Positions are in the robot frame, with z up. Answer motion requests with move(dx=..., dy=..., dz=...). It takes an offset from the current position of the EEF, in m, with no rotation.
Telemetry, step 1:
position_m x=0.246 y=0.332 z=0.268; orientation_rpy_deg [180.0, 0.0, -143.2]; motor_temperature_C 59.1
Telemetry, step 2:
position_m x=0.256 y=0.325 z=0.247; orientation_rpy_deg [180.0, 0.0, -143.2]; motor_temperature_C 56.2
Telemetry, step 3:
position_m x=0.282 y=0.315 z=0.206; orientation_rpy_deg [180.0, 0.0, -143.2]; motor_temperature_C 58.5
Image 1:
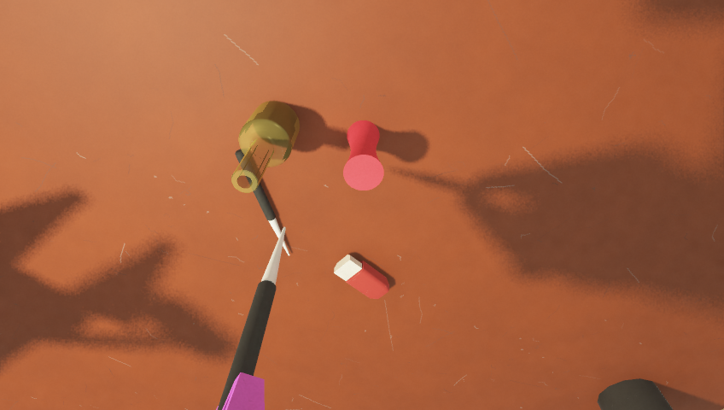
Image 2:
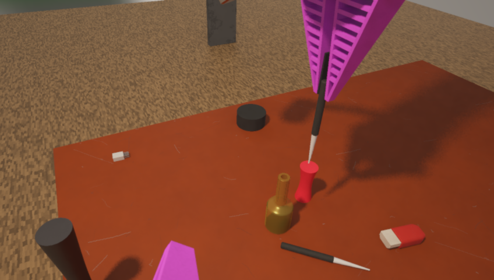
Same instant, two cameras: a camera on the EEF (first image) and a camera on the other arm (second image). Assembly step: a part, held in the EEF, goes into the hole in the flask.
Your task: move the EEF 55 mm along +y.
move(dx=0.000, dy=0.055, dz=0.000)

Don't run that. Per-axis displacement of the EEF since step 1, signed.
x=0.036 y=-0.017 z=-0.062

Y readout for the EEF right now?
0.315

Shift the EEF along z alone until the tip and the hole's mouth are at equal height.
move(dx=0.000, dy=0.000, dz=-0.013)
